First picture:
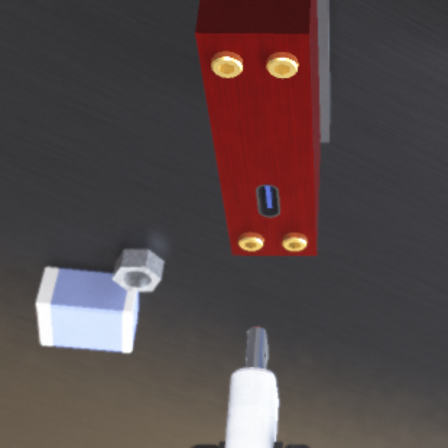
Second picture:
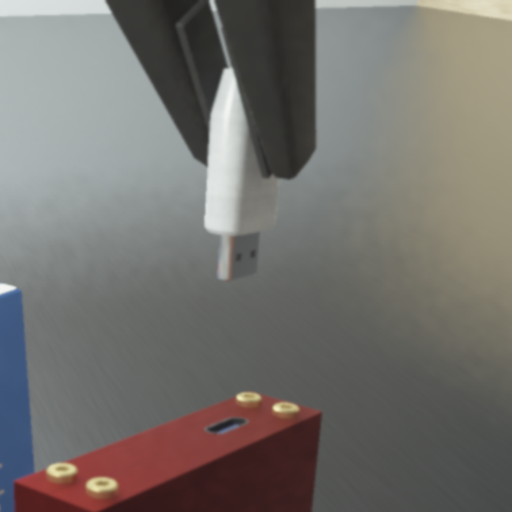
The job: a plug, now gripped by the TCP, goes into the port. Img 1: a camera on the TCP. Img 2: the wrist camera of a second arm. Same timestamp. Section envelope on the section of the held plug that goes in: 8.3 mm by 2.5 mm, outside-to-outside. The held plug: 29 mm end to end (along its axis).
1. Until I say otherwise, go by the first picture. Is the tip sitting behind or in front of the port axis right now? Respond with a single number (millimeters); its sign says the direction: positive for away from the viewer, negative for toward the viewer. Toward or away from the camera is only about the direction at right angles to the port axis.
0
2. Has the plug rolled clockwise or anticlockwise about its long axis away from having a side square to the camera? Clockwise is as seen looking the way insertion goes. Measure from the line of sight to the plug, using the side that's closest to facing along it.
Anticlockwise
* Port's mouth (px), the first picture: [268, 201]
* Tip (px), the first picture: [258, 338]
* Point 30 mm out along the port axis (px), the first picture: [255, 383]
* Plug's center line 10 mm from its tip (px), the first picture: [253, 407]
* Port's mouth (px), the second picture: [226, 425]
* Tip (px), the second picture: [237, 276]
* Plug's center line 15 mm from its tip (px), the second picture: [244, 172]
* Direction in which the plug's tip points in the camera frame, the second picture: [-0.06, 0.92, 0.39]
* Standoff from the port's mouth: 23 mm
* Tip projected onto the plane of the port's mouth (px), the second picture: [226, 425]
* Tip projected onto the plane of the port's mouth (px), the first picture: [268, 200]
